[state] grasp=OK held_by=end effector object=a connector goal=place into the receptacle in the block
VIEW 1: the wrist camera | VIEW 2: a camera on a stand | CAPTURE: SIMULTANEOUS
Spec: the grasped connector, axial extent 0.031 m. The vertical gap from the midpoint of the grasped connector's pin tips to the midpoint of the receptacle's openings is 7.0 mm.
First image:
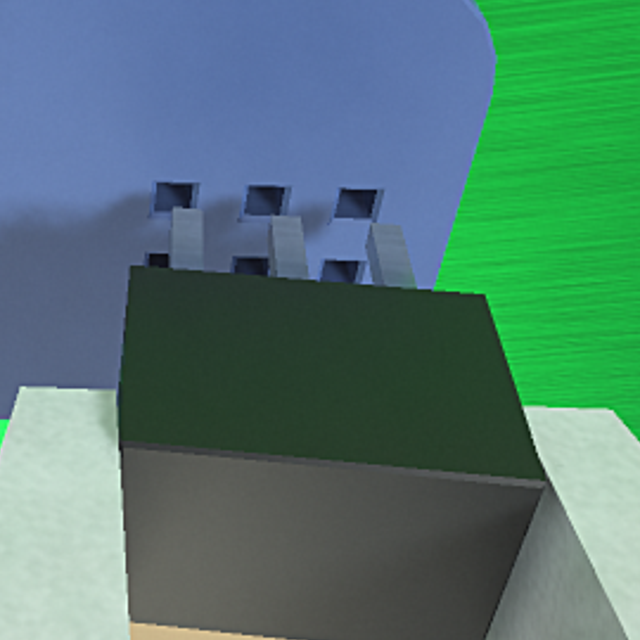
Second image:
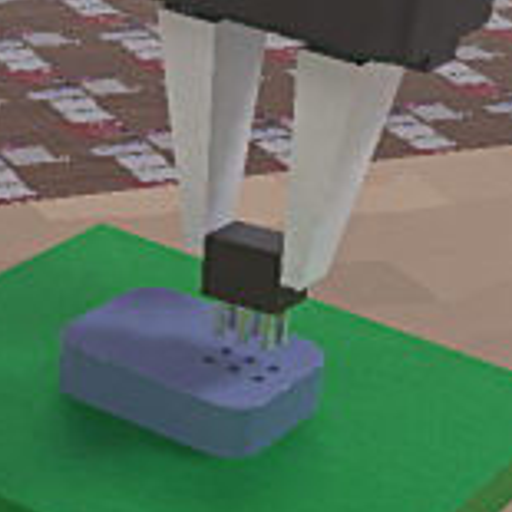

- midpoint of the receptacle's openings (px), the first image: [258, 239]
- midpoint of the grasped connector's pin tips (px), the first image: [276, 267]
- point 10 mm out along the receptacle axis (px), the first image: [273, 313]
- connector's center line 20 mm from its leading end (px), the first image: [294, 434]
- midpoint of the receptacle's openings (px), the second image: [241, 363]
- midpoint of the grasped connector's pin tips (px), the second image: [249, 339]
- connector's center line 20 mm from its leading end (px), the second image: [255, 274]
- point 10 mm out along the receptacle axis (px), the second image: [245, 332]
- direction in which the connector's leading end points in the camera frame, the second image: [-0.04, 0.91, 0.42]
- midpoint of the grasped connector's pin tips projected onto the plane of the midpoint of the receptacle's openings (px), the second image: [247, 360]
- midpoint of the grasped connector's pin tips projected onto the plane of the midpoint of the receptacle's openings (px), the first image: [266, 216]
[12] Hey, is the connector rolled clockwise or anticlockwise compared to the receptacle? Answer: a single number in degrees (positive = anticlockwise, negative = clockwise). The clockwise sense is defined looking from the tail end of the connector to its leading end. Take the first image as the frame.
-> 0
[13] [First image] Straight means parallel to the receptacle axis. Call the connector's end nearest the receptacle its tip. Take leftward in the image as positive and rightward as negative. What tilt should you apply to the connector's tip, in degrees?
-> 3°
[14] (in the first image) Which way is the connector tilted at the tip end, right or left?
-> Right
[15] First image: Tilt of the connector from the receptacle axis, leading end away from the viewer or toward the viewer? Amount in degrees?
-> away, 4°
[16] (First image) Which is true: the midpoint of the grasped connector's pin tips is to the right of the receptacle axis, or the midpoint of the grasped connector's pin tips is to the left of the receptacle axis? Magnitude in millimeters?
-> right, 1 mm
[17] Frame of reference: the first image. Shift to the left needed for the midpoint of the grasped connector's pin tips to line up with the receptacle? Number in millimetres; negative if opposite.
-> 1
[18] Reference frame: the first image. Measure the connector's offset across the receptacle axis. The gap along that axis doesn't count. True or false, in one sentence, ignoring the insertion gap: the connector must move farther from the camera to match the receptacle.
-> True, it must move farther from the camera.
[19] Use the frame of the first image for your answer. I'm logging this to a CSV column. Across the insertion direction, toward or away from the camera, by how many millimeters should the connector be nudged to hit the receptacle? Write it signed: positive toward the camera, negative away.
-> -2
